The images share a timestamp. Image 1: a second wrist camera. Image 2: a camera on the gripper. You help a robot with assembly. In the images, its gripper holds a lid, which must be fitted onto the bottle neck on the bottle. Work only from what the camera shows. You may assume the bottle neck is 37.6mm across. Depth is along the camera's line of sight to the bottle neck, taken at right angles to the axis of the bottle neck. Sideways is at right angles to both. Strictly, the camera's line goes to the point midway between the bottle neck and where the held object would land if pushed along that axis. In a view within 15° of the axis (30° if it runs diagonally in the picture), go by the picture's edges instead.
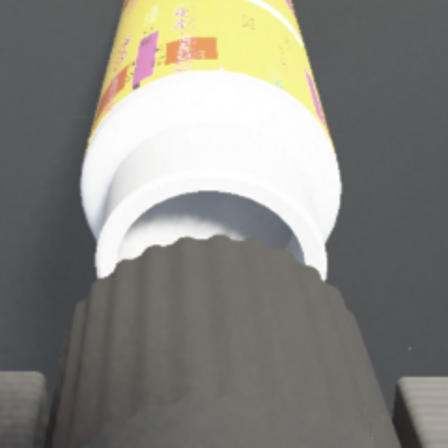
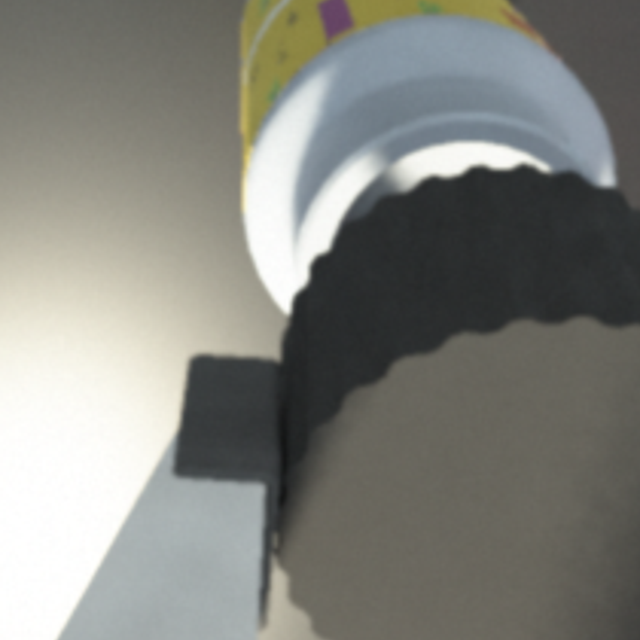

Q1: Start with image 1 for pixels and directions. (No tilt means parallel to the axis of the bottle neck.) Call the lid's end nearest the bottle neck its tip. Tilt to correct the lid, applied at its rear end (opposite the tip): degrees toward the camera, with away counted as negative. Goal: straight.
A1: -5°
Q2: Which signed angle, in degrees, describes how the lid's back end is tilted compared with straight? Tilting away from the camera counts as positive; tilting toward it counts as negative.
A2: -5°
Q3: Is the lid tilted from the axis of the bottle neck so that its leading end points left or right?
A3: Left
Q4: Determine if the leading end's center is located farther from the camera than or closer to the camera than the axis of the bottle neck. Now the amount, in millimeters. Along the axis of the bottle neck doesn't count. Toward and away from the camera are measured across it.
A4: 0.0 mm
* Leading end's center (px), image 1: [211, 367]
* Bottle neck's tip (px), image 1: [210, 270]
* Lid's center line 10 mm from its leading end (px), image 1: [216, 423]
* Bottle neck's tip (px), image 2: [460, 270]
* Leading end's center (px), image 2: [492, 352]
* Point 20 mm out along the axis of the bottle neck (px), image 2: [492, 353]
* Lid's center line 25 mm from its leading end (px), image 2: [528, 512]
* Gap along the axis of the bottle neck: 19.8 mm
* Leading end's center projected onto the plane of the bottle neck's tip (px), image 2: [460, 270]
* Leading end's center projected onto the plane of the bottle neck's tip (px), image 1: [210, 270]
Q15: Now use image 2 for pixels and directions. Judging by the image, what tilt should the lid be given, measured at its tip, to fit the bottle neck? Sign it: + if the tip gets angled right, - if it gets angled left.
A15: -5°
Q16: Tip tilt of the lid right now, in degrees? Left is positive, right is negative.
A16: -5°
